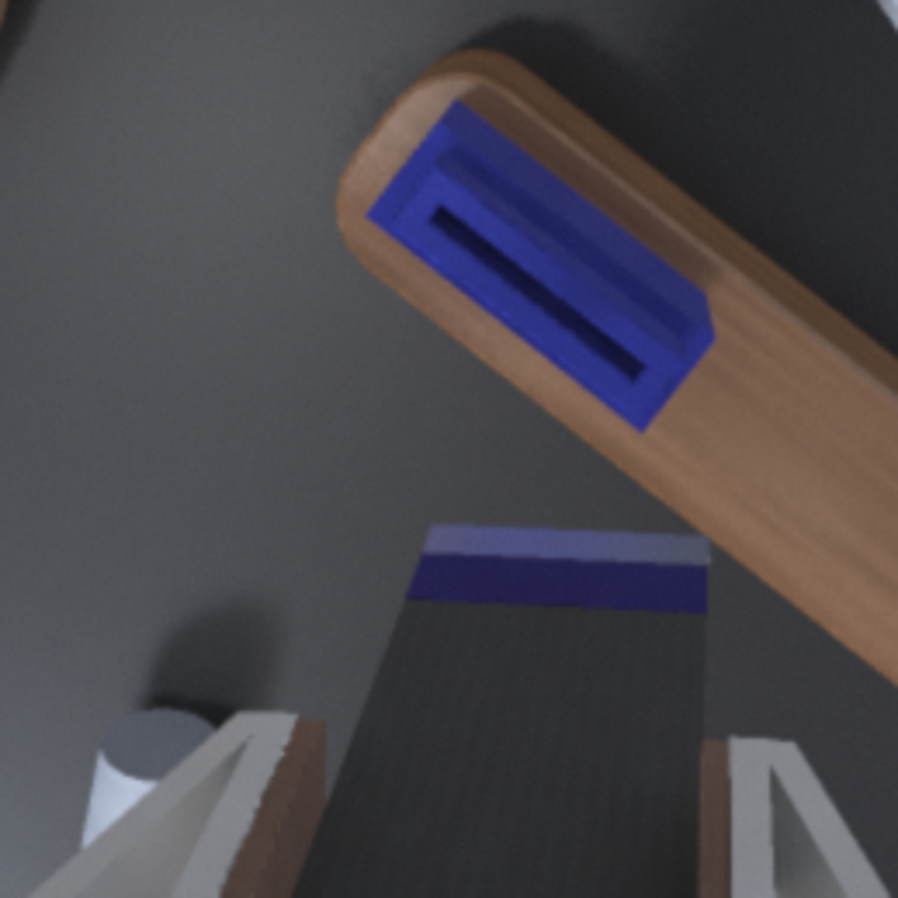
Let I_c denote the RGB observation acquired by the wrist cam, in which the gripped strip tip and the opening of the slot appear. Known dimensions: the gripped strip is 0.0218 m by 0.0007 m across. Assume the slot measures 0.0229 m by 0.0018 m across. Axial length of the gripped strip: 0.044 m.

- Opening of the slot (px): (537, 293)
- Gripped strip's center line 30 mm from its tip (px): (513, 811)
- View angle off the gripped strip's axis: 30°
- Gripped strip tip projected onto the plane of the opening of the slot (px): (574, 469)

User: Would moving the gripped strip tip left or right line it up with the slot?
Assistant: Left

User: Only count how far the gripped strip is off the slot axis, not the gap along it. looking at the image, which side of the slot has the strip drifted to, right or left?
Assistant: right

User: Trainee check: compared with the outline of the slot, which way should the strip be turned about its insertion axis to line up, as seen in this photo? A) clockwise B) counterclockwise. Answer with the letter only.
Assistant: A

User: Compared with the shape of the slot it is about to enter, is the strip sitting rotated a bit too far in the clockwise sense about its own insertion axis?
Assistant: No

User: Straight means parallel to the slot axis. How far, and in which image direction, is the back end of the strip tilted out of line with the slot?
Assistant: 4° to the left

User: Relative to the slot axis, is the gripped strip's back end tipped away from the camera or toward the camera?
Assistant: Away

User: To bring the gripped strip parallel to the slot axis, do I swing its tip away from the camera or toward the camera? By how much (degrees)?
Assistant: Away, 5°

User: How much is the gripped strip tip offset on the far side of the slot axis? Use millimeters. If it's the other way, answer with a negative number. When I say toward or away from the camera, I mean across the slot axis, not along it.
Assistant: 14.8

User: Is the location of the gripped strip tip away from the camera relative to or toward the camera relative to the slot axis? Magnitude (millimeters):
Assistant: Away, 14.8 mm

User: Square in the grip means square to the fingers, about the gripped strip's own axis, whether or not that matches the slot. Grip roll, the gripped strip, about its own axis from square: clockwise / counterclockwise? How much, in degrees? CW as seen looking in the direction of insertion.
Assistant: 0°
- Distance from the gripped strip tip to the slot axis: 15.6 mm
